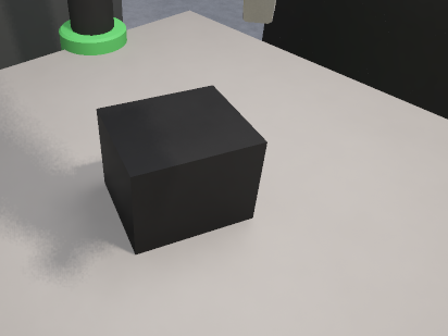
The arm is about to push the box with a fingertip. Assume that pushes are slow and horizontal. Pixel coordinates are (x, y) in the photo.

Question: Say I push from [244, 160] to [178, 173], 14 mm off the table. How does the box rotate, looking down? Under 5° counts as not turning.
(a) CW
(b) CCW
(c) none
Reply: b
